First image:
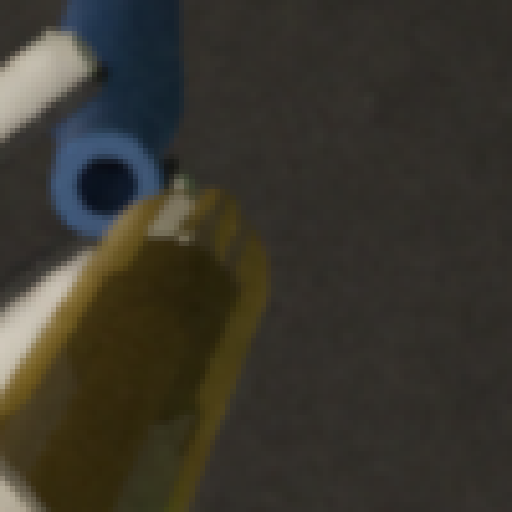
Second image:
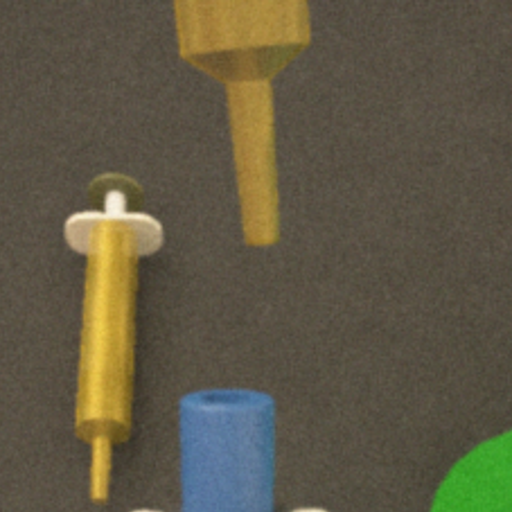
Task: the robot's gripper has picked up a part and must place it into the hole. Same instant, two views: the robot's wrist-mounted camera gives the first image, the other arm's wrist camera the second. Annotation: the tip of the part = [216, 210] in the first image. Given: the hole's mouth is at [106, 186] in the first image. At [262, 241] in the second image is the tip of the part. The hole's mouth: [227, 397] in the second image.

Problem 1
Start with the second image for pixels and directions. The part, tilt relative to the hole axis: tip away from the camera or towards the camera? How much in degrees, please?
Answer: away, 7°

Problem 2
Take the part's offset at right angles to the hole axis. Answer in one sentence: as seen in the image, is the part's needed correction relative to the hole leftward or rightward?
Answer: Its needed correction is leftward.

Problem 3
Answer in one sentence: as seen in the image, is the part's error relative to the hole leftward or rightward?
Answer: Its error is rightward.

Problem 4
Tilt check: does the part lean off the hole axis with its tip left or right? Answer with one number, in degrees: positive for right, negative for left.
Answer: 6

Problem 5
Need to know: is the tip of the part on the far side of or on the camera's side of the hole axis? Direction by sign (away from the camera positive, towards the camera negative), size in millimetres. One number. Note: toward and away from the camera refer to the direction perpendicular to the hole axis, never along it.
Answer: 9.6

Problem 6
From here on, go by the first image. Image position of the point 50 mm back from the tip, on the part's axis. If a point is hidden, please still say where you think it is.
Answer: [115, 406]

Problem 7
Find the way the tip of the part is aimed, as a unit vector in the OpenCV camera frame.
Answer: [0.22, -0.42, 0.88]

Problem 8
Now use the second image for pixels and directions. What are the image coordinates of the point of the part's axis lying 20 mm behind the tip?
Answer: [245, 51]

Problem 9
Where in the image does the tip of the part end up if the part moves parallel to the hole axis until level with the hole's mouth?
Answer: [262, 383]

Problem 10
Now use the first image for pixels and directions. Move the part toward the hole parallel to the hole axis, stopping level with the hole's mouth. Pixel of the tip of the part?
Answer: [212, 163]
